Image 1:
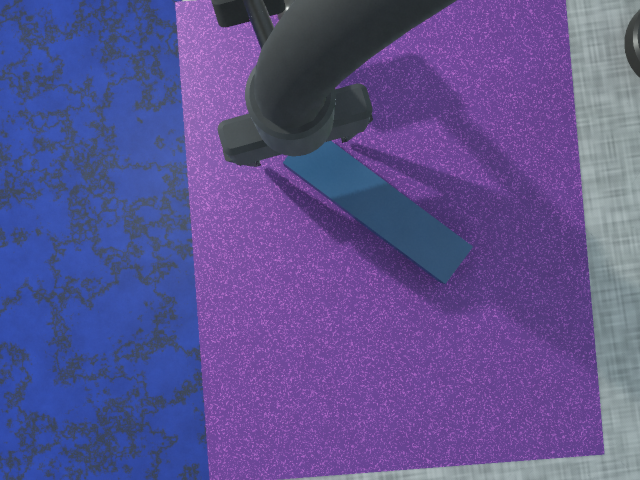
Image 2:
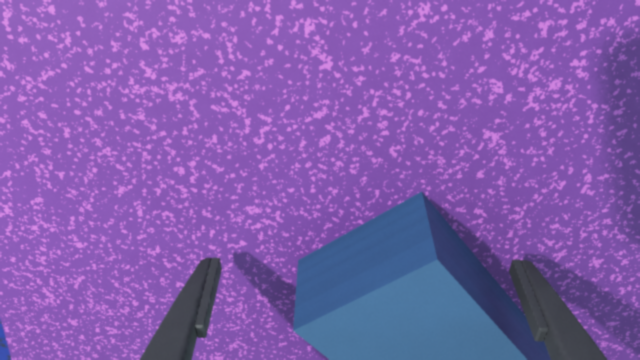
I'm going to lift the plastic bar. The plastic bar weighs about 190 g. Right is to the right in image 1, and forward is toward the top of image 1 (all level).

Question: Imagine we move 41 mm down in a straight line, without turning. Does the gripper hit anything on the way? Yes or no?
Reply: Yes
